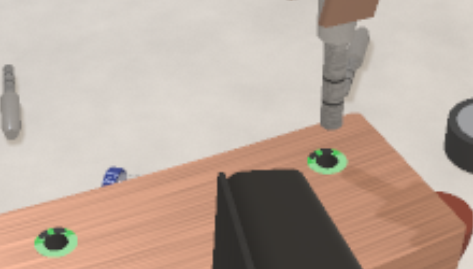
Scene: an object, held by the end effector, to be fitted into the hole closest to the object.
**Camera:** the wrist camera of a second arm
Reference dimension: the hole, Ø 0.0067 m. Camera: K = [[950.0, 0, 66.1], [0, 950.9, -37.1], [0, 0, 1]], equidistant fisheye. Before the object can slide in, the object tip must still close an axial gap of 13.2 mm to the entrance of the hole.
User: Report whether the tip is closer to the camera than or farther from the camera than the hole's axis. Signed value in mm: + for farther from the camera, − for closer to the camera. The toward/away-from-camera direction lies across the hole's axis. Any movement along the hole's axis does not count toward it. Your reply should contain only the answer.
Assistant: -1
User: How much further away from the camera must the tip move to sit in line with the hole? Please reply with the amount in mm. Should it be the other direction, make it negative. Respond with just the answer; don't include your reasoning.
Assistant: 1
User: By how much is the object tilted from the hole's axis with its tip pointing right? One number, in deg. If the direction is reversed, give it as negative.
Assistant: 0
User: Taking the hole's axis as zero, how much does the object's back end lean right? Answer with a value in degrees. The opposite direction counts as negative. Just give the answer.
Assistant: 0
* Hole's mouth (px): (327, 161)
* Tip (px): (331, 125)
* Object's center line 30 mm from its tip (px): (336, 34)
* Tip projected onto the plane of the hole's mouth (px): (328, 162)
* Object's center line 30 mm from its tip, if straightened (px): (336, 34)
